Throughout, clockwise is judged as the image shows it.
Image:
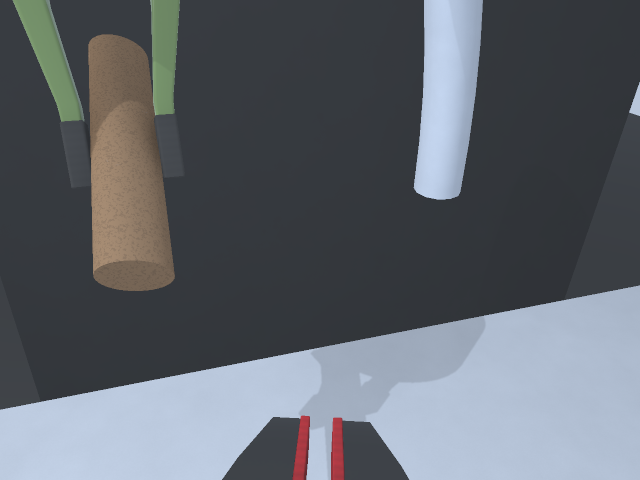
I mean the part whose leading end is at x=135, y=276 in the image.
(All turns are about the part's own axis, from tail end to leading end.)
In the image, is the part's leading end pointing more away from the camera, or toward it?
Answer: Toward
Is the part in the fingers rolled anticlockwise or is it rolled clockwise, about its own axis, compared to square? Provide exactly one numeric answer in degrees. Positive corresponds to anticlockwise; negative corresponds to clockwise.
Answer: -27
